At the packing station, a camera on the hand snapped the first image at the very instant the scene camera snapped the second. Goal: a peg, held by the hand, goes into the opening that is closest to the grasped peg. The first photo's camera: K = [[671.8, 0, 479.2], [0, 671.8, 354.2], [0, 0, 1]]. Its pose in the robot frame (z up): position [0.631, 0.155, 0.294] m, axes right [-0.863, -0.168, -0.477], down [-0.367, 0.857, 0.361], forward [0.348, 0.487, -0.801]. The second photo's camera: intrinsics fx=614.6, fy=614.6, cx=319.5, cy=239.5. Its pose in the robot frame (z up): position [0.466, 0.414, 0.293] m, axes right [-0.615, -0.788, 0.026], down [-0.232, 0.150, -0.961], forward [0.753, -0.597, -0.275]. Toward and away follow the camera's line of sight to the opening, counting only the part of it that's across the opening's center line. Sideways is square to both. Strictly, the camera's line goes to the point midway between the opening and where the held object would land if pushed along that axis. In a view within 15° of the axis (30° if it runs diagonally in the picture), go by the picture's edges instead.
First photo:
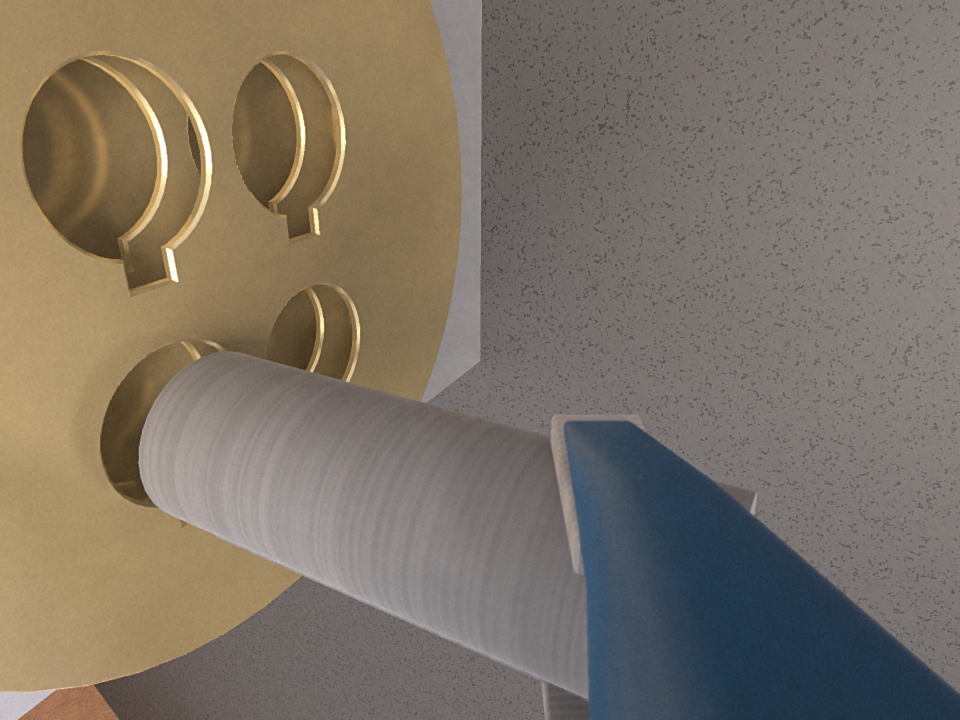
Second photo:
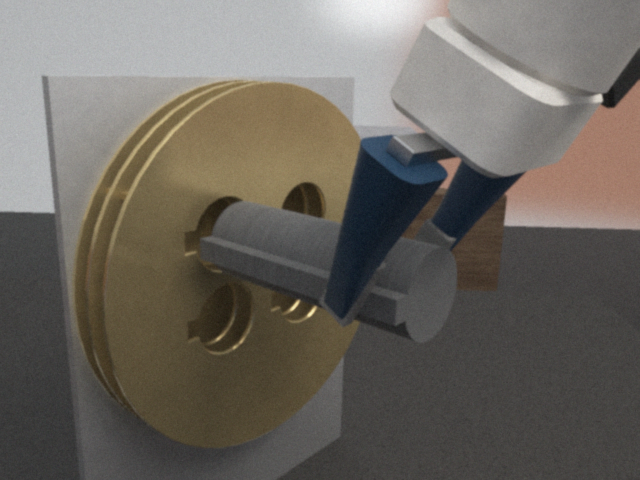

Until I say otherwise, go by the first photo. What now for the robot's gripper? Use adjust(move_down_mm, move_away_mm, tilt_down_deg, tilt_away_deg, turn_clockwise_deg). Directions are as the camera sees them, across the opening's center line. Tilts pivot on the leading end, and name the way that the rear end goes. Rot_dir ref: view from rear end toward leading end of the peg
adjust(0.0, 0.0, 0, 0, 0)
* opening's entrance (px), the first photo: (182, 423)
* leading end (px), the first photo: (215, 434)
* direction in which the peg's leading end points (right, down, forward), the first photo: [-0.88, -0.20, 0.43]
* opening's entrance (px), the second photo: (226, 234)
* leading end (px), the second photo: (240, 238)
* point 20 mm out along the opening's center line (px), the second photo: (251, 242)
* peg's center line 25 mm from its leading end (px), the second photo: (274, 248)
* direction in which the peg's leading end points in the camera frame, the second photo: [-0.75, -0.20, 0.63]
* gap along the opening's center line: 0.011 m
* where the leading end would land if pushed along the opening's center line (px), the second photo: (226, 234)
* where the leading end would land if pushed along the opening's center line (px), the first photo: (182, 422)
